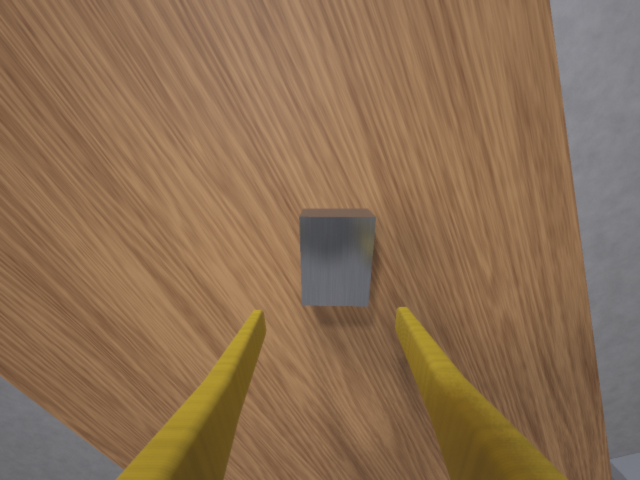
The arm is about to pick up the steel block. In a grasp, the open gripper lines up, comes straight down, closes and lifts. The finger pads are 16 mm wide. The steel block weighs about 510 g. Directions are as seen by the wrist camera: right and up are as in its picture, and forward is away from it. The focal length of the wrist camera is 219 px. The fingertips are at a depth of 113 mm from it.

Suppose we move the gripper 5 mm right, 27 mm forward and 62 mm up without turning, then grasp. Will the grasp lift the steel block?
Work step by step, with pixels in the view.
Open fingertips: (283, 209) and (389, 205)
Their height above the table: 10 mm
Way in: clear.
The fingers overlap it by 14 mm from their tips.
Width at the pads: 44 mm
Once gripped, the pads press on it head-on.
Weight: about 510 g
Center of mass: (335, 256), 29 mm horizontally from the middle of where it's gripped
The pads can hold that.
Answer: Yes

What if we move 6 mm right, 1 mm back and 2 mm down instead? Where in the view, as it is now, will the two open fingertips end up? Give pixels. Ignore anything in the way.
(277, 325) and (409, 323)

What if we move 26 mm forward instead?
(275, 306) and (381, 303)
